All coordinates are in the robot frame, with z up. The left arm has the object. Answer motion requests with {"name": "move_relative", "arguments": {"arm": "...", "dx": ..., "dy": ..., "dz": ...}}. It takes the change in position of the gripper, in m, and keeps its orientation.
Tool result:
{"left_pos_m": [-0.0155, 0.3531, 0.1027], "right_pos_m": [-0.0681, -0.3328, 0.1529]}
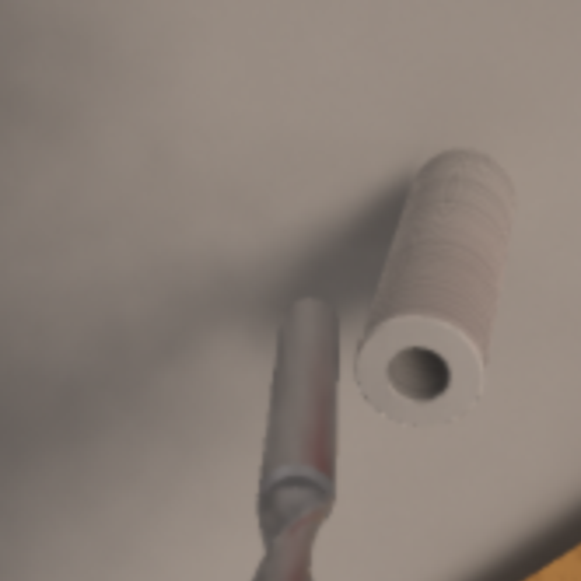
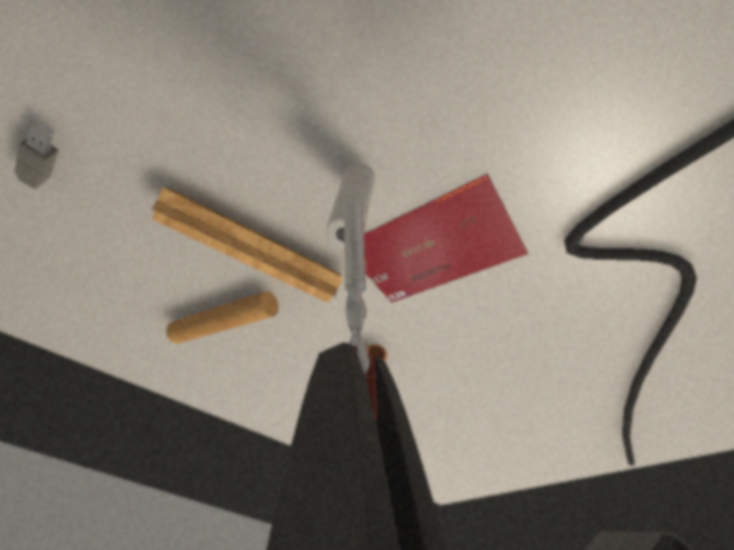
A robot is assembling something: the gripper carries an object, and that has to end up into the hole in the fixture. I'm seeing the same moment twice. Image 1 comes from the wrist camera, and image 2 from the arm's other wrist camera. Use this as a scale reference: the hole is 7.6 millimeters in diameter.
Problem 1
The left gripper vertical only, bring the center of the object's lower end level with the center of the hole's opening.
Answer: {"name": "move_relative", "arguments": {"arm": "left", "dx": 0.0000, "dy": 0.0000, "dz": -0.0008}}

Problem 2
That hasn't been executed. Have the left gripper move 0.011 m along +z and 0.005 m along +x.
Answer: {"name": "move_relative", "arguments": {"arm": "left", "dx": 0.0050, "dy": 0.0000, "dz": 0.0110}}
